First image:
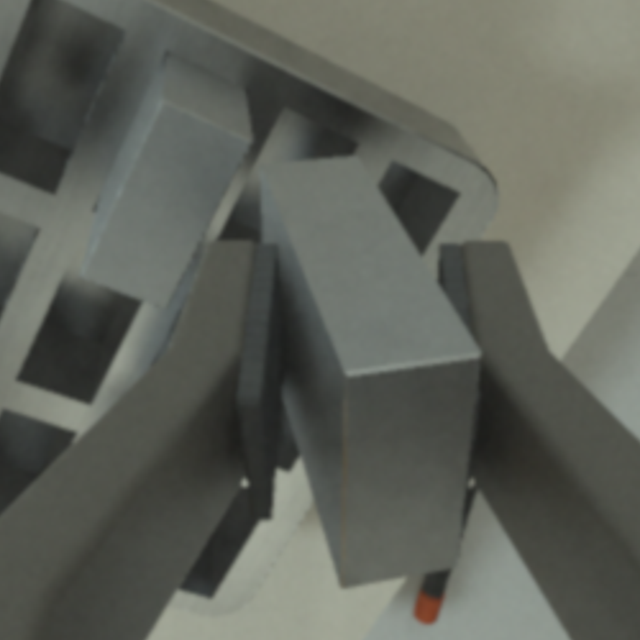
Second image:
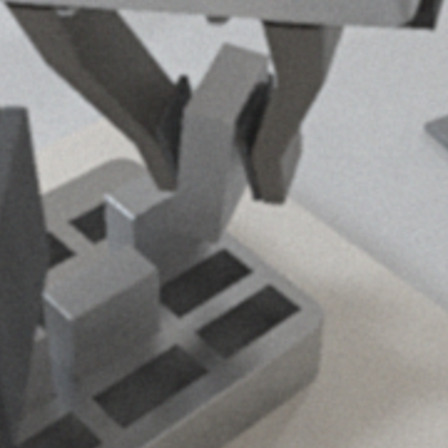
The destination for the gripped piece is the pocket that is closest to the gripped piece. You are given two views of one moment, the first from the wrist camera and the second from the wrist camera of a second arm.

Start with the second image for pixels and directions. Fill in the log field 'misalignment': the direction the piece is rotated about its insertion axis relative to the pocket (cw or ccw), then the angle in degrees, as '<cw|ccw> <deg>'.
ccw 29

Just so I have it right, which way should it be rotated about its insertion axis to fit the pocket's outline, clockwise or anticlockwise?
Clockwise

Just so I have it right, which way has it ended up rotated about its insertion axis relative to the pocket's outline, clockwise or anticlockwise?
Anticlockwise

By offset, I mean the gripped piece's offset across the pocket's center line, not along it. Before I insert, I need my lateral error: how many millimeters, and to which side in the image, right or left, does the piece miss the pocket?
2.9 mm, right

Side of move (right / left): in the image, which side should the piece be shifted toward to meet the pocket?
Left

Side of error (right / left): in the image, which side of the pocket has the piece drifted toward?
Right

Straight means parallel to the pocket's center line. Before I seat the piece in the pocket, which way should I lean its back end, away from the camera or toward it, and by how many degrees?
Away from the camera, by 6 degrees.

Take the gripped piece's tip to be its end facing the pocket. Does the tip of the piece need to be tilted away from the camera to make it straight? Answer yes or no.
no

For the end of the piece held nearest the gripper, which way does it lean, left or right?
right

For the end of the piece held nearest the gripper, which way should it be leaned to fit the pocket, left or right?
left

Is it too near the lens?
No

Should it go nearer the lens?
Yes
